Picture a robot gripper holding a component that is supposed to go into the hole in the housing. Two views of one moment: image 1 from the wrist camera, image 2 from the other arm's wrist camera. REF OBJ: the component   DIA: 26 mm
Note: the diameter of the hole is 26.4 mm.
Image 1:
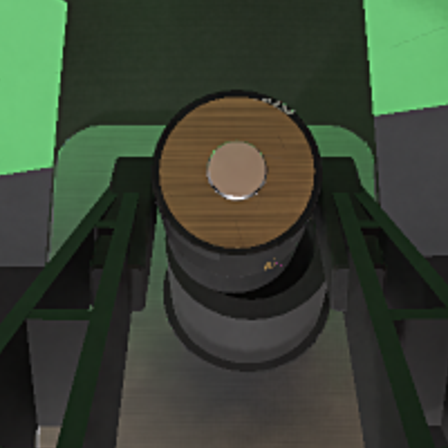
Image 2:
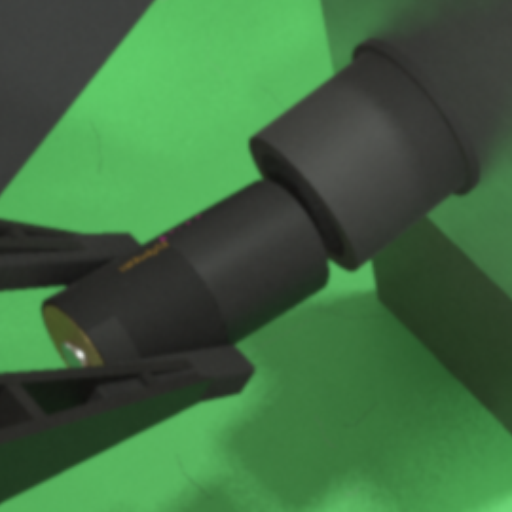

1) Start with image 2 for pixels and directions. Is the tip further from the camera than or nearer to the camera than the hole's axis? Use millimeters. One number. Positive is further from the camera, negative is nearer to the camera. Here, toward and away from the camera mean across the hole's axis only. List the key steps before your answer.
Image 2: tip at [290, 235], hole at [302, 205]
Image 1: tip at [233, 227], hole at [250, 238]
Let g be the gap along the axis, d the offset away from image 2's camera, and s the offset downward in image 2
s ≈ 3.1 mm
In image 2 it looks 5.8 mm out along the axis: 0.97 g + 0.23 d = 5.8
In image 1 it looks 2.0 mm out along the axis: 0.4 g + 0.85 d + 0.36 s = 2.0
Solving: g = 6.5 mm, d = -2.0 mm
So: -2.0

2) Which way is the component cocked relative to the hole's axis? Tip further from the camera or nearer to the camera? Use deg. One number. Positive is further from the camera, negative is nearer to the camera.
13

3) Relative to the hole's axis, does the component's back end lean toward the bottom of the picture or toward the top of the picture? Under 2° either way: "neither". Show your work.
Tip at [290, 235]
50 mm back along its center line: [81, 360]
If it were straight, that would be at [92, 388]
The difference has a component of 29.3 px toward the top of the picture
At about 5.32 px/mm, that's 29.3 / 5.32 = 5.5 mm
Its back end leans asin(5.5 / 50) = 6° that way, so its tip points toward the bottom of the picture
So: up
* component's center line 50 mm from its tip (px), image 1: [236, 171]
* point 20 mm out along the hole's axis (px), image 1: [253, 196]
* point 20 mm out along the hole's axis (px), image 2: [227, 264]
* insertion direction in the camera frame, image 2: [0.73, -0.63, 0.27]
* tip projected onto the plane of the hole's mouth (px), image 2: [313, 216]
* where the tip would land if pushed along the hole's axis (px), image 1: [233, 240]

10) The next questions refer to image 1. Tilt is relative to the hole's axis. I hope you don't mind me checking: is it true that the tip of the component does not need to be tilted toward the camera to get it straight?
No

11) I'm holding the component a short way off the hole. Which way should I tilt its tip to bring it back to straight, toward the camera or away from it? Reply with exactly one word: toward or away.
toward
